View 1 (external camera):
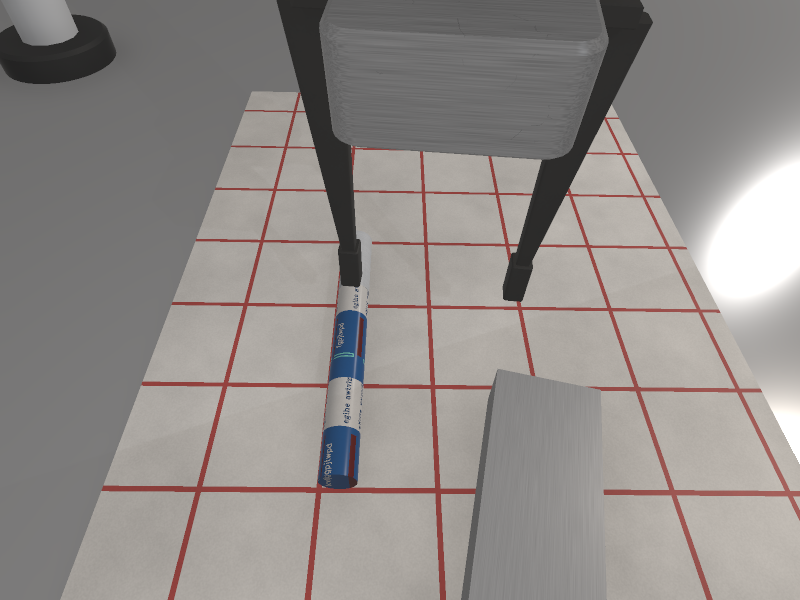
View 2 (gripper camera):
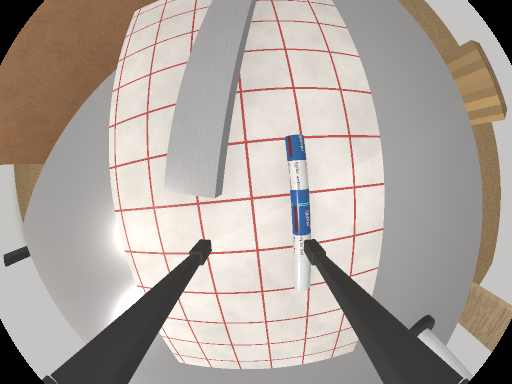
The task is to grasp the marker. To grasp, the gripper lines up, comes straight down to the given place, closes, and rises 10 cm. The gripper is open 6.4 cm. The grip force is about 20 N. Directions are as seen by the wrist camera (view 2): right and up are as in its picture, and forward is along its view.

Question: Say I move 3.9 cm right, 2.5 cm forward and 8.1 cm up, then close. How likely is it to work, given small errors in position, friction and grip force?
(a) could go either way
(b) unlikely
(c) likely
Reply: c

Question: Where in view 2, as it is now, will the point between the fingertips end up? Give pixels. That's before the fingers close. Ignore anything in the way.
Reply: (303, 139)

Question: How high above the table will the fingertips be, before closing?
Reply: 0.6 cm
